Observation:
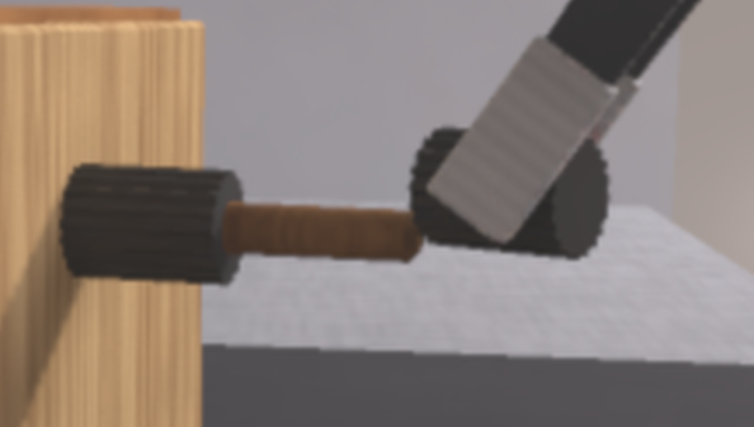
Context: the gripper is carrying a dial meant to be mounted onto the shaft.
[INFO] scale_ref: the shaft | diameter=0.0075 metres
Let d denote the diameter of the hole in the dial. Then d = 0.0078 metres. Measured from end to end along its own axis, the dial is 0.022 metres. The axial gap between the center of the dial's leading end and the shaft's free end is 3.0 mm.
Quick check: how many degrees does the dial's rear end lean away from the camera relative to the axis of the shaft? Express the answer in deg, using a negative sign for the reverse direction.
-20.3
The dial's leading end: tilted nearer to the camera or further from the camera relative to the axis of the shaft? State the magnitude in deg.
20.3° further
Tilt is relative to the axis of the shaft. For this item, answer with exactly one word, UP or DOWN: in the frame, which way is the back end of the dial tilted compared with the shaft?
DOWN
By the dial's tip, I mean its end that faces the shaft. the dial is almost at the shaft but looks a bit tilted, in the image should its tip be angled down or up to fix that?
its tip should be angled down.
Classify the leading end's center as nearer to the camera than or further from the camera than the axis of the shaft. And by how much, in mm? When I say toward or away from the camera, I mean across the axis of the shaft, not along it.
Hard to tell from this view: probably between 8.0 mm nearer and 3.0 mm further. A closer look or another angle would help.
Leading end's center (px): (440, 186)
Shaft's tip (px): (420, 237)
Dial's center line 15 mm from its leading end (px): (534, 194)
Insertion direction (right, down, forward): [-0.99, -0.05, 0.16]
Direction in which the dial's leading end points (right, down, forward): [-0.87, -0.11, 0.49]
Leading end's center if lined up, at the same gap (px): (442, 238)
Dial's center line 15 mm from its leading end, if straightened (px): (547, 191)
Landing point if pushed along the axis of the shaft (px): (418, 185)
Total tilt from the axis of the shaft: 20.4°
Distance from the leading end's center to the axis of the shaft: 7.8 mm
